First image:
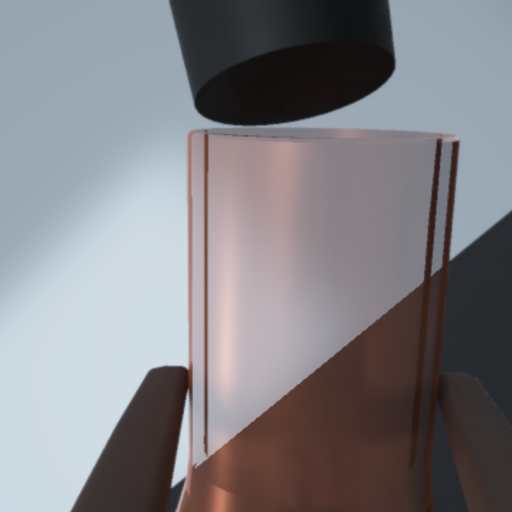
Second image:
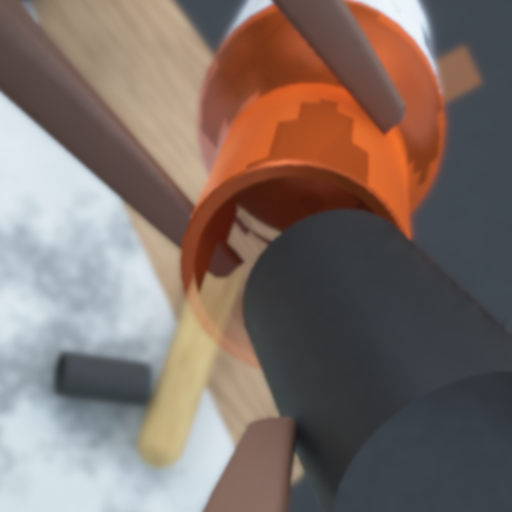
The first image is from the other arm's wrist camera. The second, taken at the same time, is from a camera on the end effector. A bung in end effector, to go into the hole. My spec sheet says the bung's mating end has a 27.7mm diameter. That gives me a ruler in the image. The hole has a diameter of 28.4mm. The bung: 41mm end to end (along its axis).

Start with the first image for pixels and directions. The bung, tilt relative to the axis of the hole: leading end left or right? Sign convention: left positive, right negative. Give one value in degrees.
-12
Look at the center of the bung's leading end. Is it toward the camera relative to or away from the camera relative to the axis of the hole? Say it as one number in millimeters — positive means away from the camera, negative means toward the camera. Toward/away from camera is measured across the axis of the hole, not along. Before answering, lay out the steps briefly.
The first image: leading end at [294, 88], hole at [321, 132]
The second image: leading end at [331, 294], hole at [296, 275]
Let g be the gap along the axis, d the offset away from the first image's camera, and s the offset to the right in the first image
s ≈ -3.5 mm
In the first image it looks 5.2 mm out along the axis: 1.0 g + 0.04 d = 5.2
In the second image it looks 5.0 mm across the axis (right is positive): 0.78 d - 0.63 s = 5.0
Solving: g = 5.1 mm, d = 3.6 mm
Answer: 3.6
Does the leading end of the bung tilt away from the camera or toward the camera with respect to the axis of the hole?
Toward
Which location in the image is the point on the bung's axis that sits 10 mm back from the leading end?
[280, 9]
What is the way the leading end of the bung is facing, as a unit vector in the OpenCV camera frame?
[0.17, 0.98, -0.05]
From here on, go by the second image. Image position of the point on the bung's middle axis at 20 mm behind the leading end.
[387, 377]
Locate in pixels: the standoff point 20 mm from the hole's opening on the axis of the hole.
[285, 342]
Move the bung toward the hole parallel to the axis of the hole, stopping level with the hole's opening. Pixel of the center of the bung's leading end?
[332, 279]
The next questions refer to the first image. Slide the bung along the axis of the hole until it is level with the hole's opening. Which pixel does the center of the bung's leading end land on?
[293, 130]
